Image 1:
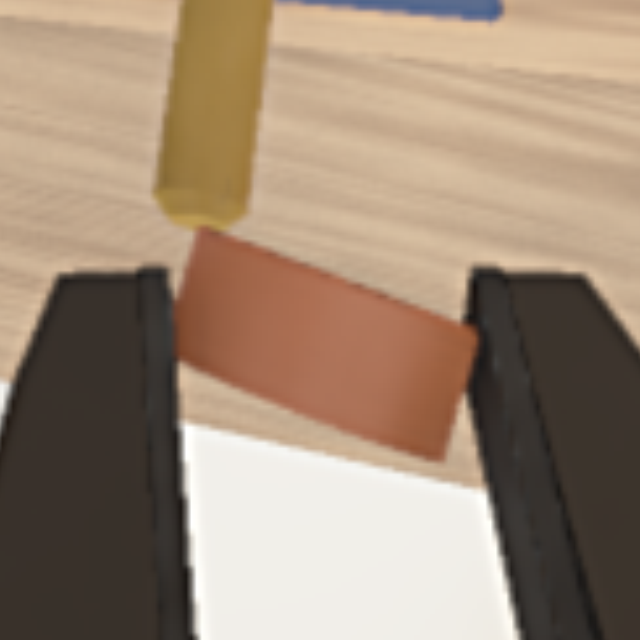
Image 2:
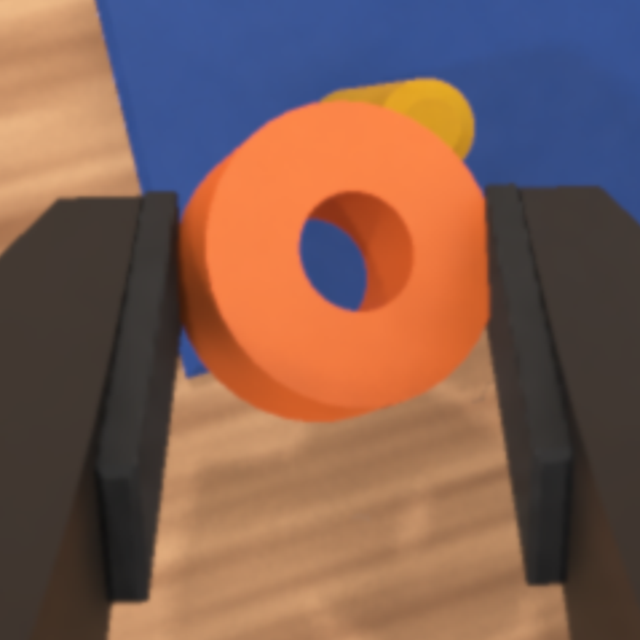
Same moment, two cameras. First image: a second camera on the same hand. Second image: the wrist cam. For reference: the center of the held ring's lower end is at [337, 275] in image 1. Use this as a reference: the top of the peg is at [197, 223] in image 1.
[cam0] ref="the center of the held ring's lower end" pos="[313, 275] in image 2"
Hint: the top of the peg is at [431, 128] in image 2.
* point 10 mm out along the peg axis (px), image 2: [466, 127]
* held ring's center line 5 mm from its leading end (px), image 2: [337, 261]
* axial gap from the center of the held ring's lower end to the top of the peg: 4 mm
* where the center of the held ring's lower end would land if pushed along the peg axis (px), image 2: [303, 270]
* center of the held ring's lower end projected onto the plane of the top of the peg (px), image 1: [343, 213]
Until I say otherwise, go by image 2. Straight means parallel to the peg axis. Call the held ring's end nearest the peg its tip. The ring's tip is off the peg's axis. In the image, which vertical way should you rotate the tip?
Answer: Up
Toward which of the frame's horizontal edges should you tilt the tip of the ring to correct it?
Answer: Toward the top edge
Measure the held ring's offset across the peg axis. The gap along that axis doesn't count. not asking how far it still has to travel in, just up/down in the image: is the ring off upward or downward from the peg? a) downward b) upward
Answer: a
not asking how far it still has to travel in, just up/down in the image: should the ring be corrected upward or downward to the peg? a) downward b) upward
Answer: b
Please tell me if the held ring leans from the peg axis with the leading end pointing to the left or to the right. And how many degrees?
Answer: 10 degrees left
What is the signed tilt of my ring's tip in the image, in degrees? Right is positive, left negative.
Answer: -10°
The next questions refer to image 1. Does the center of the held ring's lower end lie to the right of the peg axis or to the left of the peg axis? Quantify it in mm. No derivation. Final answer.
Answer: 10 mm right
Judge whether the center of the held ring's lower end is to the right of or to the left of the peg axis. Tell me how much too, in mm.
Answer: 10 mm right
